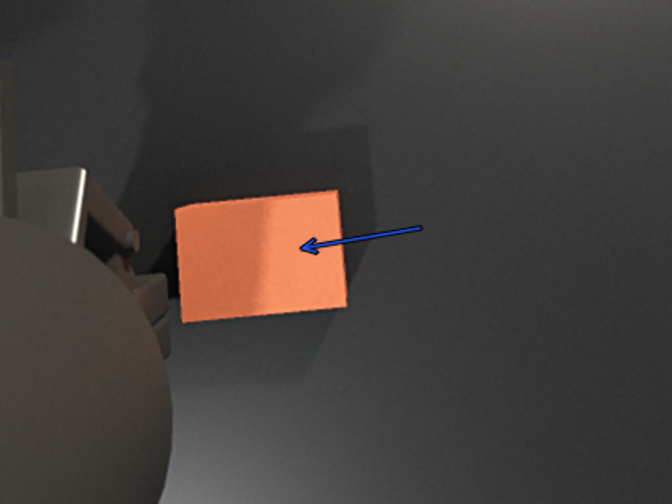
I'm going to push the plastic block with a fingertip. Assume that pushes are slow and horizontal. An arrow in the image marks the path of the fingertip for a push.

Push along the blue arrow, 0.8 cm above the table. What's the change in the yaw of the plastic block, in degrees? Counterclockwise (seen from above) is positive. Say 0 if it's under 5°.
0
